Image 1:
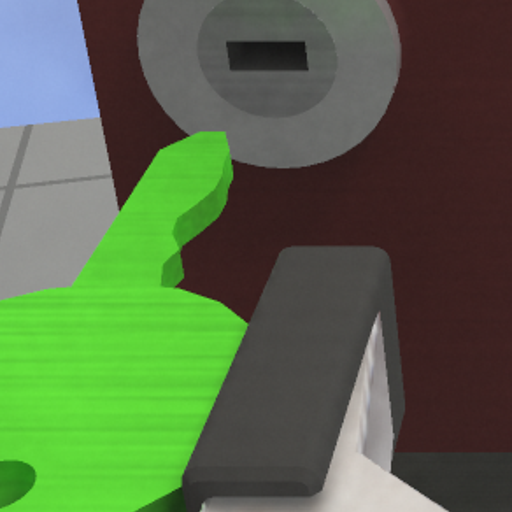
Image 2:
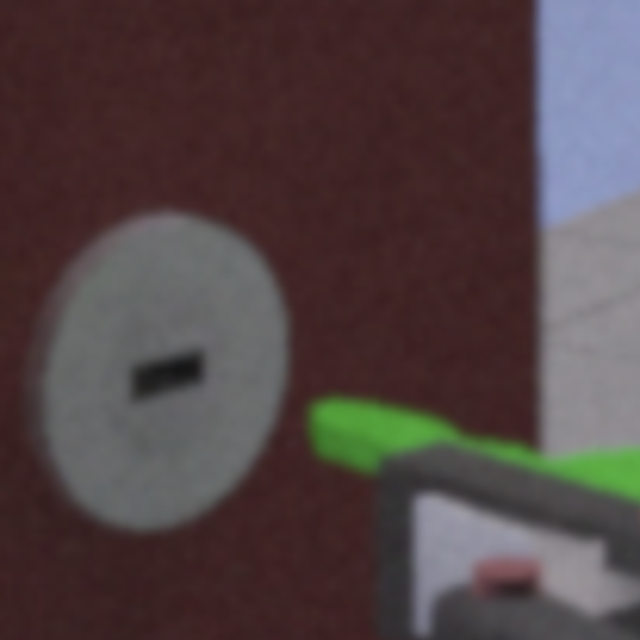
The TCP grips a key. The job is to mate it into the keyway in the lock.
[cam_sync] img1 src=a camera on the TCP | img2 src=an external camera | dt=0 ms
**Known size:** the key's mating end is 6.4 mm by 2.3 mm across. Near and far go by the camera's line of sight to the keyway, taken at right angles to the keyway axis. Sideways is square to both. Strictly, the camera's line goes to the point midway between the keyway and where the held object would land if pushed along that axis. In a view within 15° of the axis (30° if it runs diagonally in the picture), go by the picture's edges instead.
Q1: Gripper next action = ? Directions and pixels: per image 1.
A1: It's lined up and straight, so push it straight in.
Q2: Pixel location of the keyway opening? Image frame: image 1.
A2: (267, 55)
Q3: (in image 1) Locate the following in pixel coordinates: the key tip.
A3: (214, 144)
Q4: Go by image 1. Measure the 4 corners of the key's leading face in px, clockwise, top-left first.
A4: (200, 131), (225, 131), (229, 157), (204, 157)
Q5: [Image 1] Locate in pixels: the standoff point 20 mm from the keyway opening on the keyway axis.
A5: (203, 165)
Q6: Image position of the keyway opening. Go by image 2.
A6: (168, 375)
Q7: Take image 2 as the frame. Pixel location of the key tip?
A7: (324, 420)
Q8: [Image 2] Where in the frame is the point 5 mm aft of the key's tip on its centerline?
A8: (372, 434)
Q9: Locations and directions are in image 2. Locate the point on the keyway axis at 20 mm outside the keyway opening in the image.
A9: (352, 431)
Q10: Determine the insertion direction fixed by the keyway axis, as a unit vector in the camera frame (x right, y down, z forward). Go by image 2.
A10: [-0.76, -0.19, 0.62]
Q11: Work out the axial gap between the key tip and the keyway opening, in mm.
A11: 17.0 mm
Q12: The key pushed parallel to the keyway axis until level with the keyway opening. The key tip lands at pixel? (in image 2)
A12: (168, 372)
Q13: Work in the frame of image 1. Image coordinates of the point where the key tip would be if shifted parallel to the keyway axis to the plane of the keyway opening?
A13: (267, 53)
